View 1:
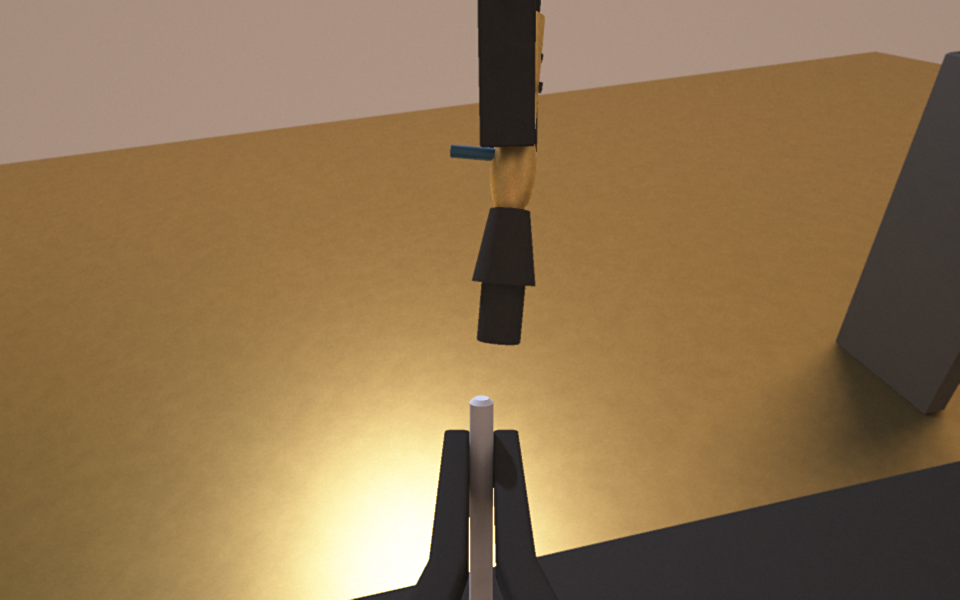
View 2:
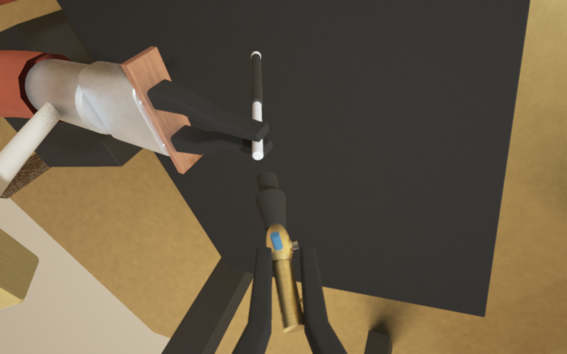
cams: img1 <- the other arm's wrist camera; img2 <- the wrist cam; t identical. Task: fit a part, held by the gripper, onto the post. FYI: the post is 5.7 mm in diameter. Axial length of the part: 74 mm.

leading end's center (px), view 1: [498, 342]
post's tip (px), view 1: [481, 397]
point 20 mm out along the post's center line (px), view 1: [481, 313]
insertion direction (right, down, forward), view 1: [0.00, 0.99, 0.16]
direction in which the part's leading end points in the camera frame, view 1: [-0.08, 0.99, 0.06]
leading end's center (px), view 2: [266, 177]
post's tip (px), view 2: [257, 157]
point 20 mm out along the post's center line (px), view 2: [258, 183]
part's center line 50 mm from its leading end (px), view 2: [282, 267]
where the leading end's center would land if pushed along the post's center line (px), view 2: [265, 161]
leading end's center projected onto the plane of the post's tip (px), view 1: [498, 393]
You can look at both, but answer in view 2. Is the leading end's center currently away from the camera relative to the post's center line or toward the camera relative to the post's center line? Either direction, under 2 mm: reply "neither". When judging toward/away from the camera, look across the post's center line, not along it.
away
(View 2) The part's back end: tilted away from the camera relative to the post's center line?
yes
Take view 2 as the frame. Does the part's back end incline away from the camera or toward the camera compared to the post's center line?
away
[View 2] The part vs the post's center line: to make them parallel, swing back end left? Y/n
yes
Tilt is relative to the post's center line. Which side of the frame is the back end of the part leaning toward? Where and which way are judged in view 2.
Right
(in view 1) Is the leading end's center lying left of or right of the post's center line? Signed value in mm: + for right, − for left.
4
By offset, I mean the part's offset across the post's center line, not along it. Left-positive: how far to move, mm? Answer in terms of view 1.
4 mm
